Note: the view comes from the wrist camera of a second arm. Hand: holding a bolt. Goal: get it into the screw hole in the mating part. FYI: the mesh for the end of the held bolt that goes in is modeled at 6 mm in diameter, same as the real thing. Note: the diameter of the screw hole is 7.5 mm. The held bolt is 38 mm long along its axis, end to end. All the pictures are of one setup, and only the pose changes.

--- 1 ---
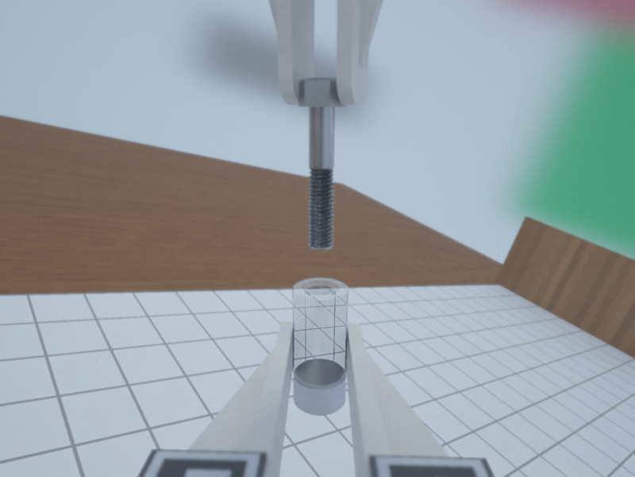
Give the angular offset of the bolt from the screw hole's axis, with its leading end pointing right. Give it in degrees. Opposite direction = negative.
0.0
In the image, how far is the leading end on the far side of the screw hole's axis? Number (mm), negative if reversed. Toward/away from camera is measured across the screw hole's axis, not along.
0
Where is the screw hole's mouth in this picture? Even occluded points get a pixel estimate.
(320, 287)

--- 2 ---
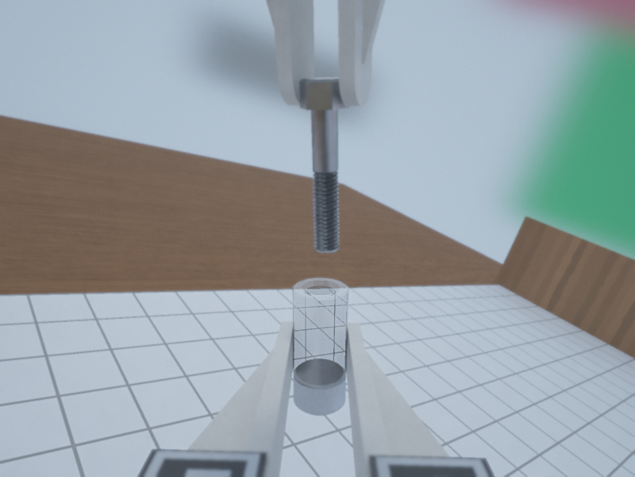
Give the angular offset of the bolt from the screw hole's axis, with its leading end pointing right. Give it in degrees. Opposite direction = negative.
1.6
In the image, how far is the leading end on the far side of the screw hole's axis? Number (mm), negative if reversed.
-2
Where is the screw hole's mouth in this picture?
(320, 287)

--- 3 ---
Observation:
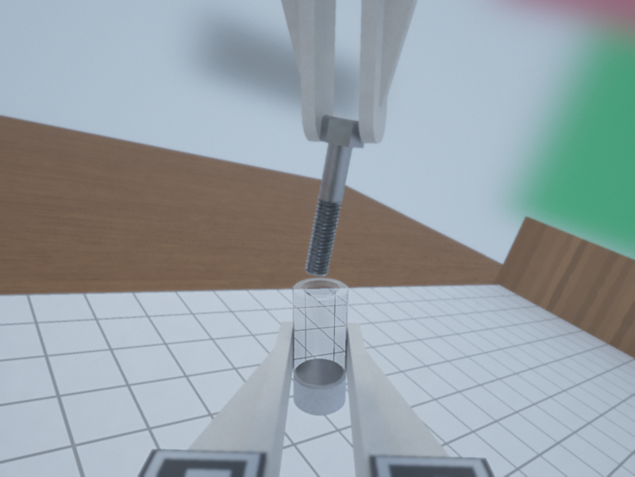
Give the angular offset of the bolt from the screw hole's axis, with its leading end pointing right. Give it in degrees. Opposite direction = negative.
-9.8
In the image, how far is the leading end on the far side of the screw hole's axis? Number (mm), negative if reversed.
3
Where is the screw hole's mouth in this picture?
(320, 287)

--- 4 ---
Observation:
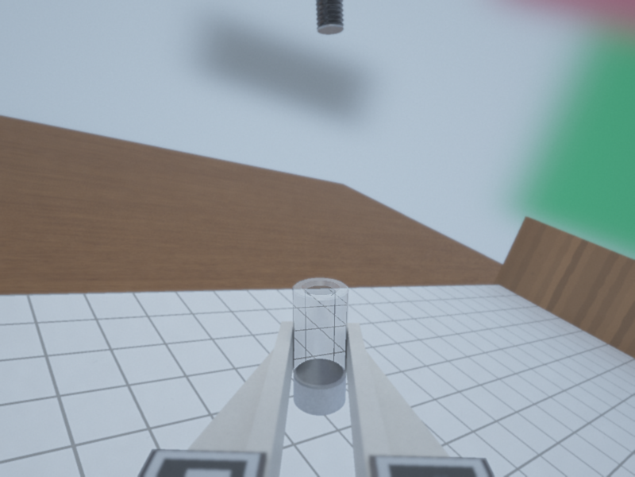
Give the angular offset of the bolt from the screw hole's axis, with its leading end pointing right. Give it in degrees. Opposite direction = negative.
2.9
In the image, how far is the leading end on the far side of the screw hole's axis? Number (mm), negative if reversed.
1
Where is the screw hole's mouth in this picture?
(320, 287)

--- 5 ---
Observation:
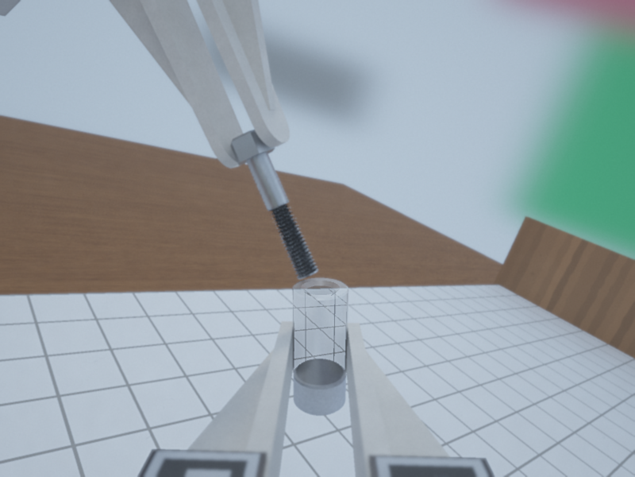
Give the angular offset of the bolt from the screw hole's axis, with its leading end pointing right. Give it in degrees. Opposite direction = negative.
23.5
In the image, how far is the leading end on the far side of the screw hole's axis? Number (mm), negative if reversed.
4
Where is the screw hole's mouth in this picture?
(320, 287)

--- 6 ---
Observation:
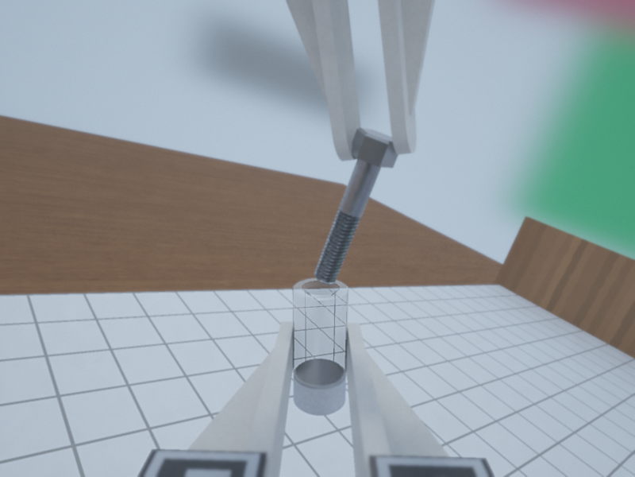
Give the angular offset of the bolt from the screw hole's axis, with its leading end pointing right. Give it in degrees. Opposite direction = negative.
-18.4
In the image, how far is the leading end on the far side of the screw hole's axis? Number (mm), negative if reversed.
4
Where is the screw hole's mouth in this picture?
(320, 287)

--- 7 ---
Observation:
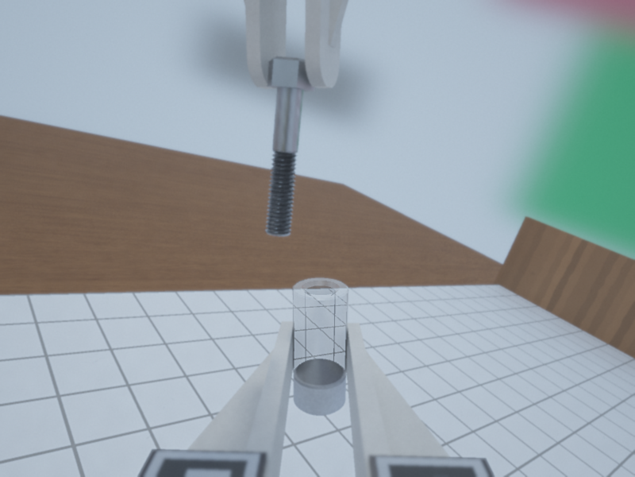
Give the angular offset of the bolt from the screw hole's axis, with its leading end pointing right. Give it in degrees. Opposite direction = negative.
-5.7
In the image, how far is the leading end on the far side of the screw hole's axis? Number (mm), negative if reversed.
-2
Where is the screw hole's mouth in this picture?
(320, 287)

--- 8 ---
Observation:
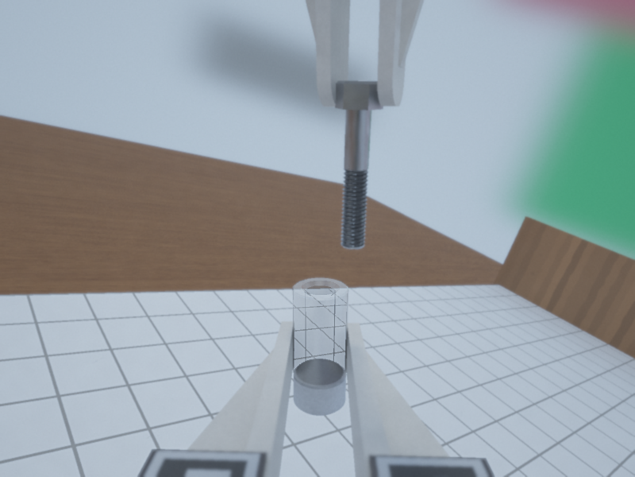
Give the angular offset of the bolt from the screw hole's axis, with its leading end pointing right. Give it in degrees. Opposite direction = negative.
-0.6
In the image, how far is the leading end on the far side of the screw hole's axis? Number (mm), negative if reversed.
2
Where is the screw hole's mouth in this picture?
(320, 287)
